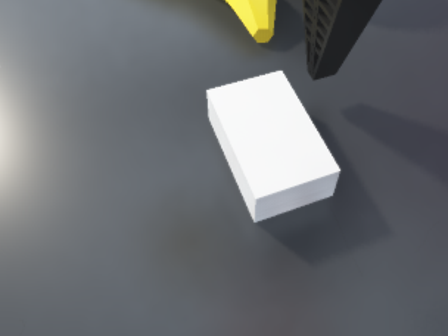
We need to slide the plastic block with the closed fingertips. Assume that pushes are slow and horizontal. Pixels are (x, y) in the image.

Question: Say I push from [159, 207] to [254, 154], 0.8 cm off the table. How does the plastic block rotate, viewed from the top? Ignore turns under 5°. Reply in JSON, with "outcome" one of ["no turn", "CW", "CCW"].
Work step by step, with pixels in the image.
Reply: In the image, it goes mostly right.
The center of mass is at [268, 142].
The push's line passes through the center of mass.
Pushing right, through the center of mass, slides it with almost no turn.
Answer: {"outcome": "no turn"}
